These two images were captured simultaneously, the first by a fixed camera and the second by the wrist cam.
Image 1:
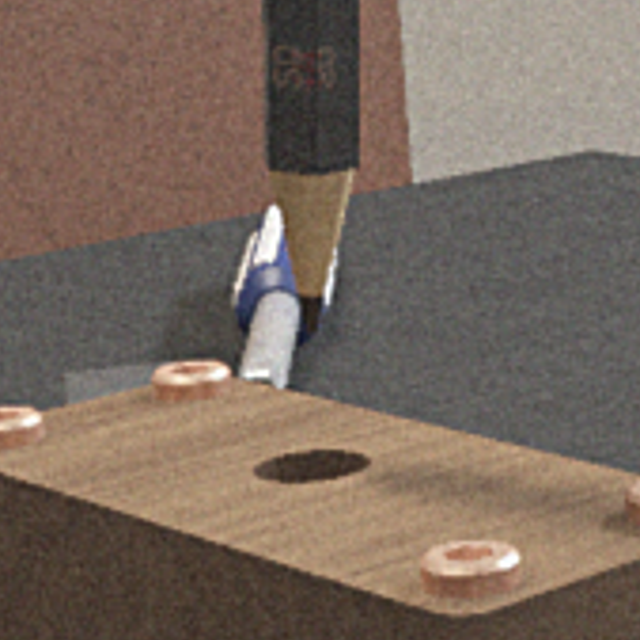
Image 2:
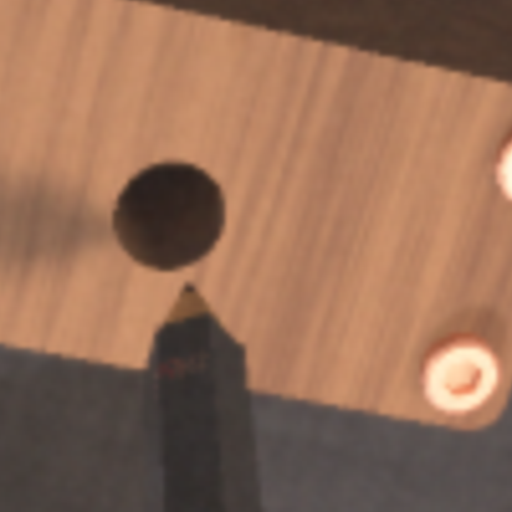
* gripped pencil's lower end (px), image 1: [311, 332]
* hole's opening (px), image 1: [311, 466]
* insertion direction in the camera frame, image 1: [0.06, 0.96, 0.26]
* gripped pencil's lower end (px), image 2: [188, 287]
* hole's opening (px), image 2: [169, 216]
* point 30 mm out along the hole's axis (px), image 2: [229, 380]
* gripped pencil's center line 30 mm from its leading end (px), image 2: [200, 459]
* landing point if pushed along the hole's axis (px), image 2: [169, 233]
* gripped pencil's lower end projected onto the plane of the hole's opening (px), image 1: [322, 461]
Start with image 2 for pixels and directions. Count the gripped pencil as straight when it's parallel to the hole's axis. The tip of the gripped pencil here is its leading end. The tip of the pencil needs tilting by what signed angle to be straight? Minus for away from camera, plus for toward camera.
+4°
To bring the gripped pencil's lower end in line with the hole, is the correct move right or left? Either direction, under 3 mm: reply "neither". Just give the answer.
neither
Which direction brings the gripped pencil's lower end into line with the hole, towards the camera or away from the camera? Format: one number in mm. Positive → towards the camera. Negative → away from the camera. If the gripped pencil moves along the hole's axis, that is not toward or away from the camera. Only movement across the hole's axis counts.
1
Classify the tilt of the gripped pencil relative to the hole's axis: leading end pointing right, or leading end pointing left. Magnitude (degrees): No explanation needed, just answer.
right, 6°
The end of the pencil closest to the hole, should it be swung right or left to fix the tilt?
It should be swung left.
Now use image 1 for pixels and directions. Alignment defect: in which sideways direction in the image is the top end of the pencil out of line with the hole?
Right
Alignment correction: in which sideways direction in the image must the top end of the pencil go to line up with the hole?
Left
